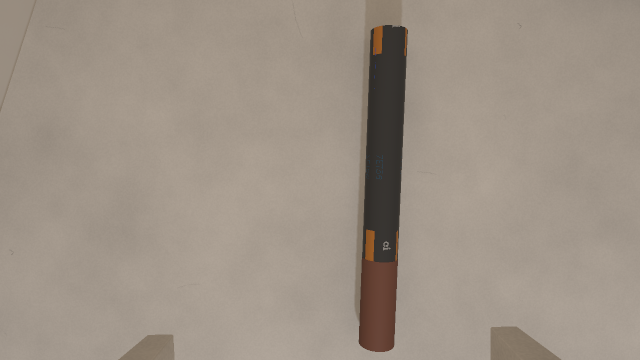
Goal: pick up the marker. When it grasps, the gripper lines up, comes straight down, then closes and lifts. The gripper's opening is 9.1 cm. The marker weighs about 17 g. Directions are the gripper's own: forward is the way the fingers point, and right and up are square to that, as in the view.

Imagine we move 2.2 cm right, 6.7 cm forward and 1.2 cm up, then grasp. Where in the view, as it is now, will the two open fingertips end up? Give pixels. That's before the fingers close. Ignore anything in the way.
(277, 258) and (474, 252)

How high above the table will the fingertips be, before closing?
0.5 cm

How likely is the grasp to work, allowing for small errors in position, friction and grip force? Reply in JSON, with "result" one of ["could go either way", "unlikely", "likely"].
{"result": "likely"}
